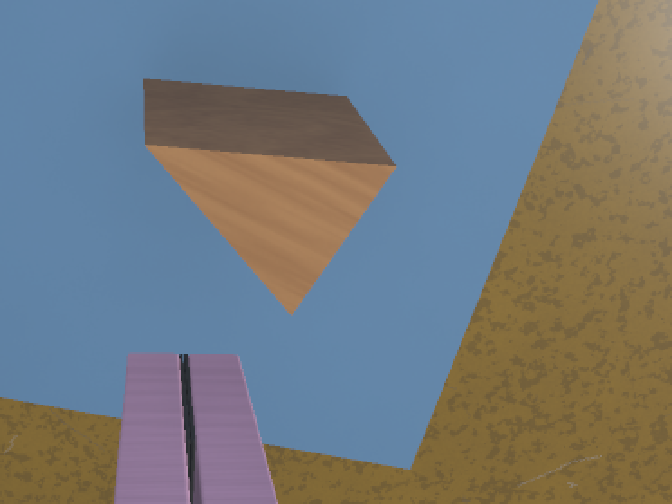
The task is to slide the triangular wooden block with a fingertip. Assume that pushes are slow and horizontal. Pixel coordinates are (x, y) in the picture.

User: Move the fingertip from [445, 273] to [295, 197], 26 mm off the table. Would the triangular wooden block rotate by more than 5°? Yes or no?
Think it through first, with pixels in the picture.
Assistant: In the picture, it goes mostly left.
The center of mass is at [263, 168]. Projected to the push's height, it's at [267, 181].
The push's line passes through the center of mass.
Pushing left, through the center of mass, slides it with almost no turn.
Answer: No
